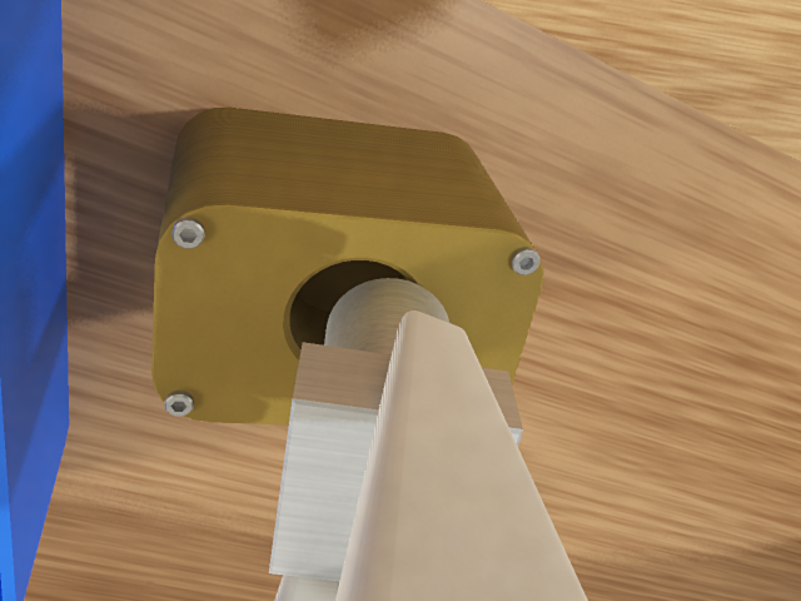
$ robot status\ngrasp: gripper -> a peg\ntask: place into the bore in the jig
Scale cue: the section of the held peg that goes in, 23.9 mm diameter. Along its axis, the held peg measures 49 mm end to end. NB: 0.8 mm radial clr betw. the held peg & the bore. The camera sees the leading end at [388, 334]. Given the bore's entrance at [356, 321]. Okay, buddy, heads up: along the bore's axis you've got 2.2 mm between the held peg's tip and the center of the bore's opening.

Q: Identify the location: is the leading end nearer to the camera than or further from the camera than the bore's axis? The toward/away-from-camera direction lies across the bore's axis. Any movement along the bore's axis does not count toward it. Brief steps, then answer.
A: Leading end at [388, 334], bore at [356, 321]
Gap along the axis ≈ 2.2 mm
Pushed straight in, it lands at [386, 328]
Its miss has a component of 13.6 px further from the camera
Scale that way ≈ 4.26 px/mm
Offset = 13.6 / 4.26 = 3.2 mm
So: Further
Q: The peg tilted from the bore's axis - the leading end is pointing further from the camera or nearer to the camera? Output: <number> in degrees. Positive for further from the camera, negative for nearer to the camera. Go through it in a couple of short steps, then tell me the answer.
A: If it were straight, the peg would be seen about 35° from end-on
It's seen about 29° from end-on
Its back end leans 35 - 29 = 6° nearer to the camera, so its leading end points further from the camera
So: 6
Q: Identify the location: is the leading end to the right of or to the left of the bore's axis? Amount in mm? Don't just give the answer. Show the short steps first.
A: Leading end at [388, 334], bore at [356, 321]
Gap along the axis ≈ 2.2 mm
Pushed straight in, it lands at [386, 328]
Its miss has a component of 27.9 px to the right
Scale that way ≈ 5.17 px/mm
Offset = 27.9 / 5.17 = 5.4 mm
So: Right, 5.4 mm
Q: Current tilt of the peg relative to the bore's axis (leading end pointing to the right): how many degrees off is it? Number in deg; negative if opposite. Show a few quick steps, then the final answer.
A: Leading end at [388, 334]
10 mm back along its center line: [388, 361]
If it were straight, that would be at [396, 365]
The difference has a component of 6.9 px to the left
At about 5.5 px/mm, that's 6.9 / 5.5 = 1.3 mm
Its back end leans asin(1.3 / 10) = 7° that way, so its leading end points to the right
So: 7
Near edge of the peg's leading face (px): [376, 279]
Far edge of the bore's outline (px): [369, 372]
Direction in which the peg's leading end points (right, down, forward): [-0.02, -0.45, 0.89]
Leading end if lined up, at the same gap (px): [357, 327]
